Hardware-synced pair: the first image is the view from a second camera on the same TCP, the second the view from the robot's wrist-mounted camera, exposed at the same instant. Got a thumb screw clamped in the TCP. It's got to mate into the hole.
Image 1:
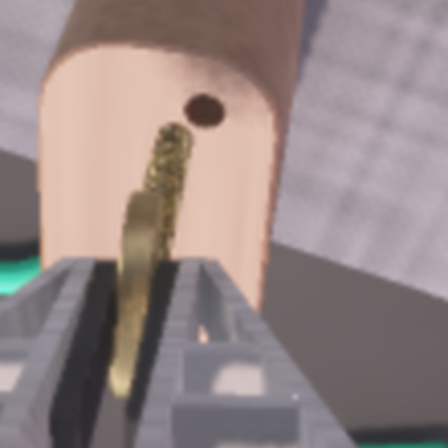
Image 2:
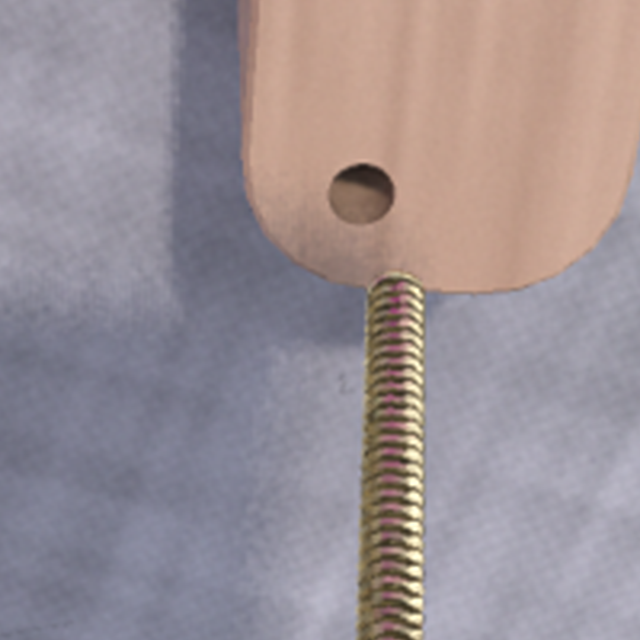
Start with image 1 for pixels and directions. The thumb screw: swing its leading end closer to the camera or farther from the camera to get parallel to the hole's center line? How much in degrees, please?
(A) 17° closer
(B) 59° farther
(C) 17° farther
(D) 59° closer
A
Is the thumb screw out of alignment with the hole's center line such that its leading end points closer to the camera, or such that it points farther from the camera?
farther
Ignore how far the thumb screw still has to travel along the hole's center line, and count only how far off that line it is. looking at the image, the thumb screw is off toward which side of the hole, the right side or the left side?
the left side
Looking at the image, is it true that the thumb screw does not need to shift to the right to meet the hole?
No
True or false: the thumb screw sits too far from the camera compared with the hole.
False
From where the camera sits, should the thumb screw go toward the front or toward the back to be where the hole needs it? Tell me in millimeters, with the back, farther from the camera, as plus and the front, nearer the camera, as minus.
+2.3 mm
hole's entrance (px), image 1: [204, 111]
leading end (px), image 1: [174, 139]
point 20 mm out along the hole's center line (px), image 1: [177, 224]
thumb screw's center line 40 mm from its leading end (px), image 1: [135, 301]
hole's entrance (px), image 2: [361, 194]
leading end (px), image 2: [396, 290]
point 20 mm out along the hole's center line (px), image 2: [381, 327]
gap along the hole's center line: 9.4 mm
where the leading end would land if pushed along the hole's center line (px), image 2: [385, 230]
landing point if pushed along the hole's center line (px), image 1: [188, 89]
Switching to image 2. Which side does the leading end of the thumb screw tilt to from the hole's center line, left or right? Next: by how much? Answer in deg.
right, 7°
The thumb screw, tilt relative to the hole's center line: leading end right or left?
right
